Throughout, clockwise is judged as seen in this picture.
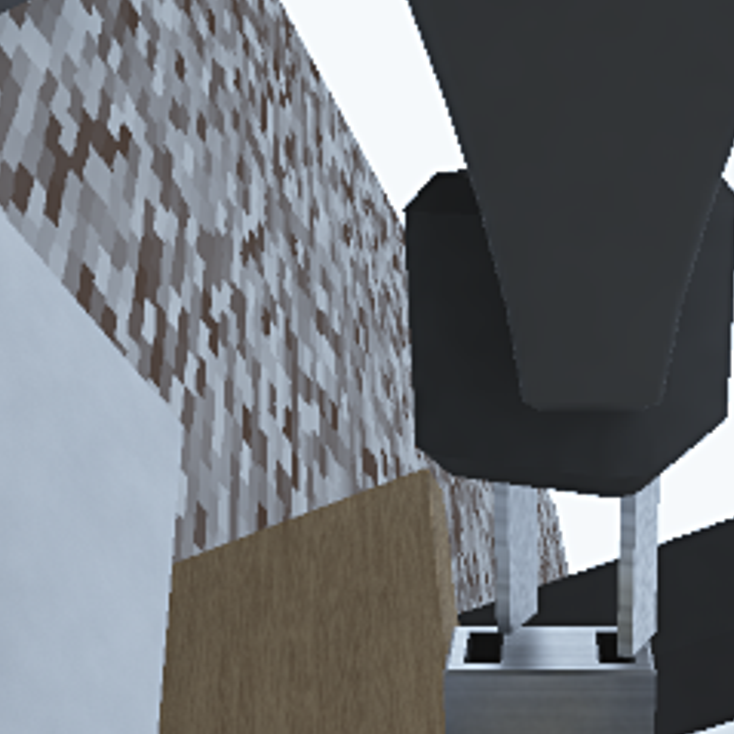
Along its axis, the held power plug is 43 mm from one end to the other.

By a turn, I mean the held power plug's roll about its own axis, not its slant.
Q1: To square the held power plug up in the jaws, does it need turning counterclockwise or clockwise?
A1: counterclockwise
